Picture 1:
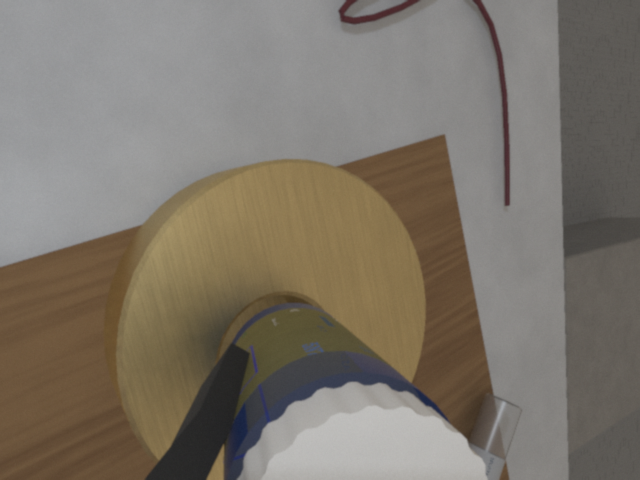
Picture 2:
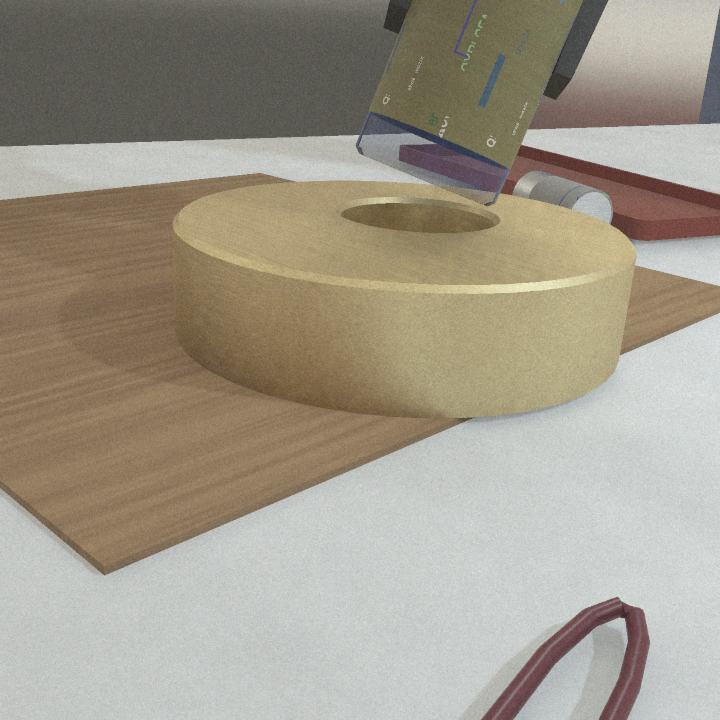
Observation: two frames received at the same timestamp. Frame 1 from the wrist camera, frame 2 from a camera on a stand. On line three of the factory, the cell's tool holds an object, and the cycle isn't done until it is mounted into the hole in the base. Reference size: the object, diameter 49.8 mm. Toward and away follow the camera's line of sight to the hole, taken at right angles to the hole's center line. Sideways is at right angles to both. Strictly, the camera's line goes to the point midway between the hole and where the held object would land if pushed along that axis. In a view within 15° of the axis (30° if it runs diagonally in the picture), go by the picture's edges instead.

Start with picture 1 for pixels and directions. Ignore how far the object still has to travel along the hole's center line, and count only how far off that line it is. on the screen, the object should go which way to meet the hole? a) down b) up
b
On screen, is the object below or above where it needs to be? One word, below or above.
below
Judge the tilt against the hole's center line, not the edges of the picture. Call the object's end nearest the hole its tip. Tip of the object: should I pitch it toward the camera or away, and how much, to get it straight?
Toward, 18°
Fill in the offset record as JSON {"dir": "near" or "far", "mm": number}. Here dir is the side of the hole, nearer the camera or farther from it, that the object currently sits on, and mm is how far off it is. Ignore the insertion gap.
{"dir": "near", "mm": 1.0}
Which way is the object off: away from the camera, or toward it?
toward
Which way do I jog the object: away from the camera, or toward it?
away
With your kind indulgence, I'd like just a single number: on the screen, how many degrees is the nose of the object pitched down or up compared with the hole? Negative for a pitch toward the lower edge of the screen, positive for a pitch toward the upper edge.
+10°
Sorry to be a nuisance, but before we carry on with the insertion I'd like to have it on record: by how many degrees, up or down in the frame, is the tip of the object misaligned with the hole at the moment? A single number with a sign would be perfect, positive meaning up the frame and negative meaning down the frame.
+10°
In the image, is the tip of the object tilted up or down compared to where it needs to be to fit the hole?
up
